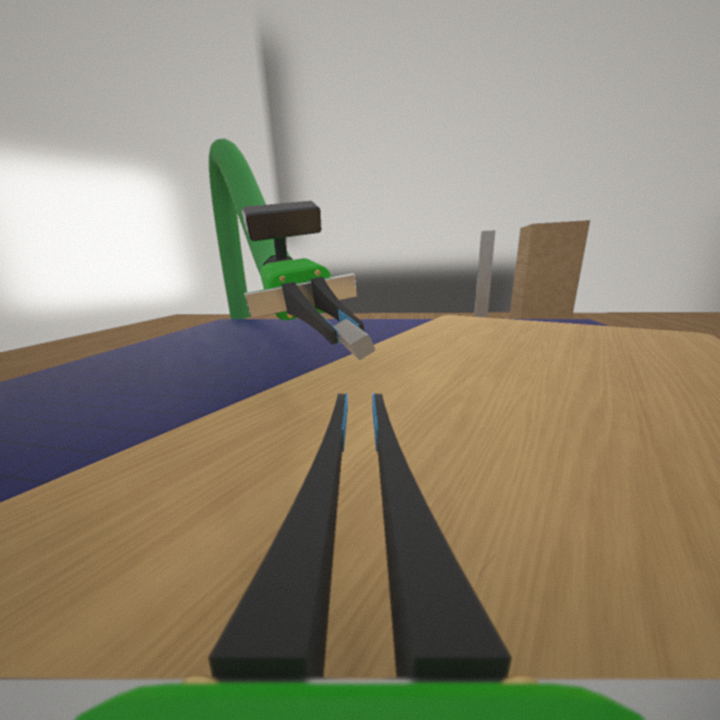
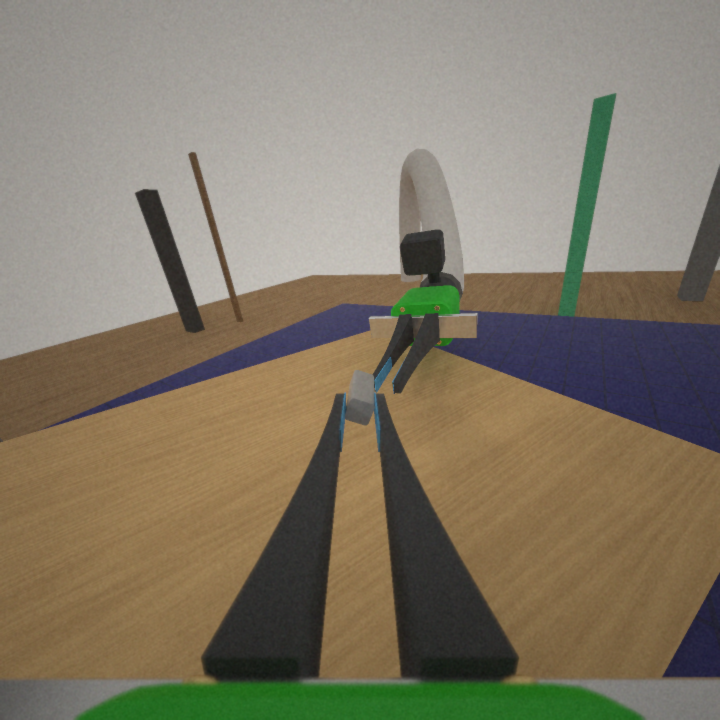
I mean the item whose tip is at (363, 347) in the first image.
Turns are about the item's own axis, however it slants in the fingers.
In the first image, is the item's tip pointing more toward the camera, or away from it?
toward

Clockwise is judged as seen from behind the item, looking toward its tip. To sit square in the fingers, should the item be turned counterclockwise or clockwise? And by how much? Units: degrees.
counterclockwise, 18°

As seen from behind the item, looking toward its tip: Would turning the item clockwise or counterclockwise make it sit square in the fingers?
counterclockwise

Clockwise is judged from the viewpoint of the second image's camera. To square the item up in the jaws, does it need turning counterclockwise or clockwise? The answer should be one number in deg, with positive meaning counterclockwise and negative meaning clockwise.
18
